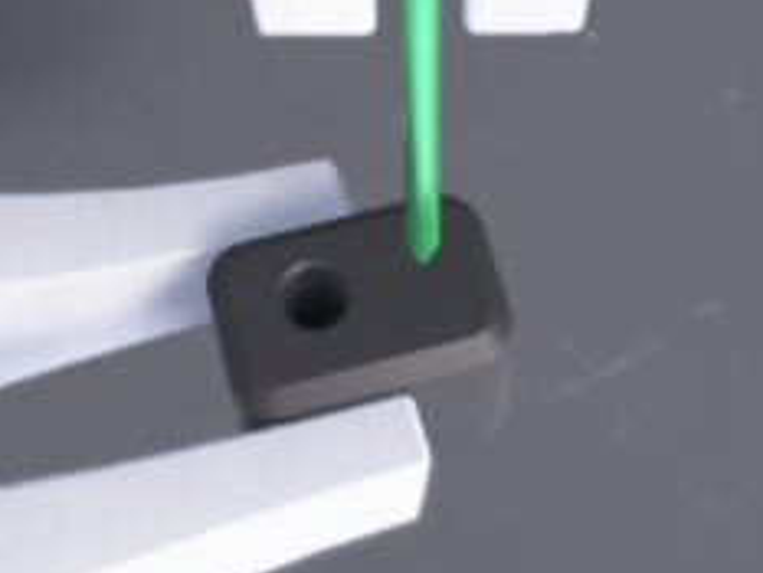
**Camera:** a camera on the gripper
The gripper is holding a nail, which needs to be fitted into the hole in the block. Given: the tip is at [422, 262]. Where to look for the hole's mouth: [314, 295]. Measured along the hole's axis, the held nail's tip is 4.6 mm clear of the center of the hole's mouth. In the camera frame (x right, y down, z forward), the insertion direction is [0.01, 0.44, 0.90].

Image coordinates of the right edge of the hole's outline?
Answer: [348, 292]

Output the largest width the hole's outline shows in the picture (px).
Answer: 68 px

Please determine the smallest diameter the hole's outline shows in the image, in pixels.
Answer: 62 px

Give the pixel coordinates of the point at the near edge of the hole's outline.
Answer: [317, 327]

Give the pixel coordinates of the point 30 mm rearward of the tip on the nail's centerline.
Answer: [419, 39]

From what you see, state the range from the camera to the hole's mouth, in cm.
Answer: 13.9 cm

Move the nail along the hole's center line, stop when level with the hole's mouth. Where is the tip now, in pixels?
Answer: [422, 287]

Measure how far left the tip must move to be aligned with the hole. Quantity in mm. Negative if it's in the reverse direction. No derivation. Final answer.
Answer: 8

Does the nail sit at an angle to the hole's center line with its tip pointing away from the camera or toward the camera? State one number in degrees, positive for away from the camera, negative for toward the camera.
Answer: -2

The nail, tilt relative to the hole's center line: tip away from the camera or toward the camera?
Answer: toward
